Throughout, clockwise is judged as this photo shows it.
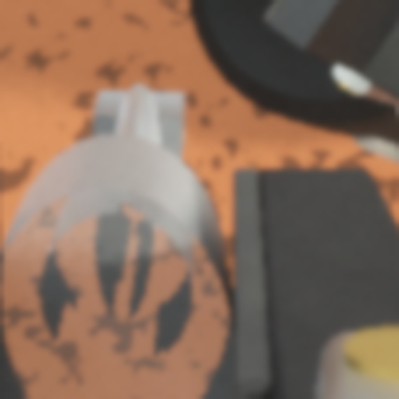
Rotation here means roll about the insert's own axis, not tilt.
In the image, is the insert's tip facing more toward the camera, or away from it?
Away
